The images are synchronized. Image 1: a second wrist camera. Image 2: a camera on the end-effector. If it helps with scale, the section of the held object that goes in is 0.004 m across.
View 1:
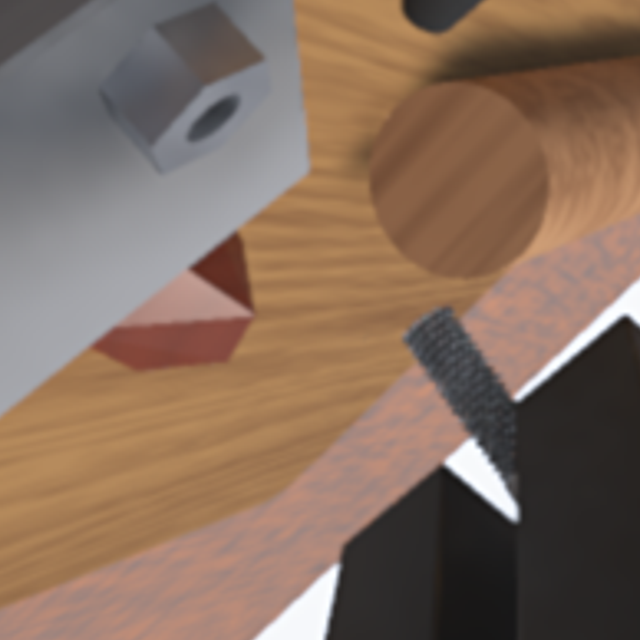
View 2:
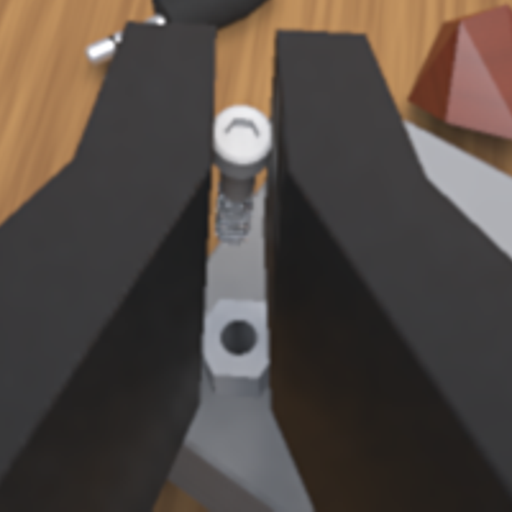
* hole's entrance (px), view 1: (213, 118)
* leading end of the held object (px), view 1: (425, 321)
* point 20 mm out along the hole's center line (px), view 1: (416, 345)
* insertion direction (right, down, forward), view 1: [-0.67, -0.72, 0.21]
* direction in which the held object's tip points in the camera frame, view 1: [-0.57, -0.77, 0.29]
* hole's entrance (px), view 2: (238, 337)
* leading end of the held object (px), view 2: (232, 230)
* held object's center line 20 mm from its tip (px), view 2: (240, 148)
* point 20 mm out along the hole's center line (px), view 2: (232, 252)
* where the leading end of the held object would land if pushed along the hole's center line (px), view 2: (238, 309)
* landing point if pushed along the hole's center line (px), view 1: (241, 115)

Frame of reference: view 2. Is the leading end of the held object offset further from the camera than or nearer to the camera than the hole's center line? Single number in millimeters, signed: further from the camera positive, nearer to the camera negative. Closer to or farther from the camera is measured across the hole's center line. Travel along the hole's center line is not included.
+3.4

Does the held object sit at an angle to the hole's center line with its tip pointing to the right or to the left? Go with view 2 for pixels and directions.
left

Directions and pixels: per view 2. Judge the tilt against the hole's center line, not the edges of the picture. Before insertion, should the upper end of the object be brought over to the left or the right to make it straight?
left

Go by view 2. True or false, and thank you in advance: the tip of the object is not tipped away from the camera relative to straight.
False

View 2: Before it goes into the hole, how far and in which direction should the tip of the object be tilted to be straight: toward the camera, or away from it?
7° toward the camera

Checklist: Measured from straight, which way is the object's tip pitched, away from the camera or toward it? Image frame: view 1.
The tip is pitched 4° away from the camera.
